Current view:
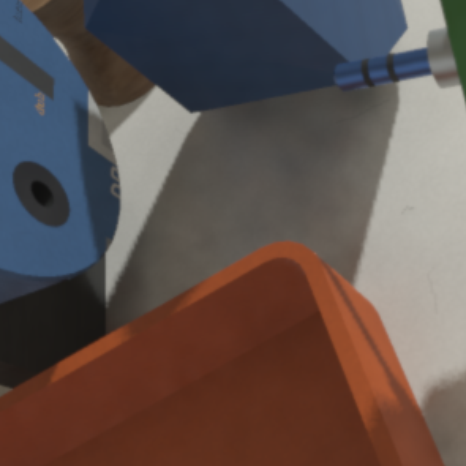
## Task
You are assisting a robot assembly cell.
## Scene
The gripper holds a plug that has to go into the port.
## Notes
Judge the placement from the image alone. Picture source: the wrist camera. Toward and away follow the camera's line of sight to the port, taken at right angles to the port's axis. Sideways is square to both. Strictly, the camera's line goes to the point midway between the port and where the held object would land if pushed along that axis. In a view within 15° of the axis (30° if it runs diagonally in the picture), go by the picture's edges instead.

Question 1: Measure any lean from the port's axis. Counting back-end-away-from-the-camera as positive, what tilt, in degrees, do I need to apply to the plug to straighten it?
11 degrees
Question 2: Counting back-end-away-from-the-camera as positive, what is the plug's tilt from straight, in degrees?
-11 degrees
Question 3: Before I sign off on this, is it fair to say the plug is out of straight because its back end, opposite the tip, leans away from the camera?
No
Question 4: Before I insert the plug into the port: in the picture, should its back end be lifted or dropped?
Lifted
